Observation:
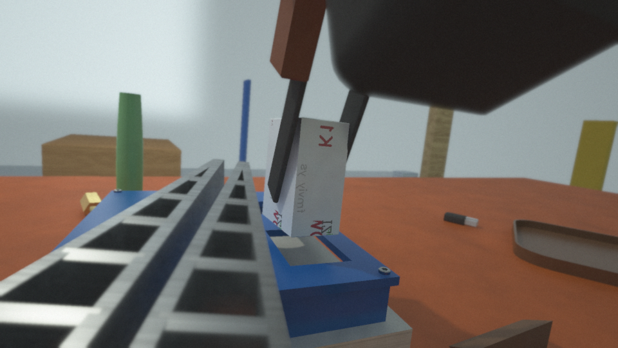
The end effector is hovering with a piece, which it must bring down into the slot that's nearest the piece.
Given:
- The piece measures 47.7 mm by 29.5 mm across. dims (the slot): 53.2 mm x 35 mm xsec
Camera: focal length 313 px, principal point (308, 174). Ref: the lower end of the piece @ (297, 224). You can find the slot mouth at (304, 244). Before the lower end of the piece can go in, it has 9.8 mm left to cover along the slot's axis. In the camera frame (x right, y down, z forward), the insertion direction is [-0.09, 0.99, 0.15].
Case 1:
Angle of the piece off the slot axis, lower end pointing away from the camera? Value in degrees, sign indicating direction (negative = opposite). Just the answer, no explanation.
-2

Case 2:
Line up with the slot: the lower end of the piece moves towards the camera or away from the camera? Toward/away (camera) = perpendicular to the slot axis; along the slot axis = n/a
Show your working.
Lower end at (297, 224), slot at (304, 244)
Gap along the axis ≈ 9.8 mm
Pushed straight in, it lands at (296, 239)
Its miss has a component of 4.0 px away from the camera
Scale that way ≈ 0.6 px/mm
Offset = 4.0 / 0.6 = 6.7 mm
Answer: Towards

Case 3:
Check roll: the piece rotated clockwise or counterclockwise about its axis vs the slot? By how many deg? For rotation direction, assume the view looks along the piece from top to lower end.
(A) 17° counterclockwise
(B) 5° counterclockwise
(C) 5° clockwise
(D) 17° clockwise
B

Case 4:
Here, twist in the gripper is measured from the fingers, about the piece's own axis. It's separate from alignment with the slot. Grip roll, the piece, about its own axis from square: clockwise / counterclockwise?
Counterclockwise

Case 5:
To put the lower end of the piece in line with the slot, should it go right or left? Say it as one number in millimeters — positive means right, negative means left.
5.2

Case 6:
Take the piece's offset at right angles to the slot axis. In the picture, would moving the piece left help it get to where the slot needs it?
No

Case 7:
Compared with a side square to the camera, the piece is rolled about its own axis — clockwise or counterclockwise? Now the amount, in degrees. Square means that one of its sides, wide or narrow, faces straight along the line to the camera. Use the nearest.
26° counterclockwise

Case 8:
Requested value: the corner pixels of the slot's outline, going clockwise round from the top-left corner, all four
(265, 230), (314, 228), (352, 260), (290, 266)

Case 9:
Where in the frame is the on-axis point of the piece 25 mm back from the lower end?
(301, 183)

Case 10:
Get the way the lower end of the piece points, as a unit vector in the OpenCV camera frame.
[-0.09, 0.99, 0.11]

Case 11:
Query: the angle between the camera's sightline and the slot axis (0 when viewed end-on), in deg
69

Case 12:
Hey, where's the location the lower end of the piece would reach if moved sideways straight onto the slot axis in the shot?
(305, 228)
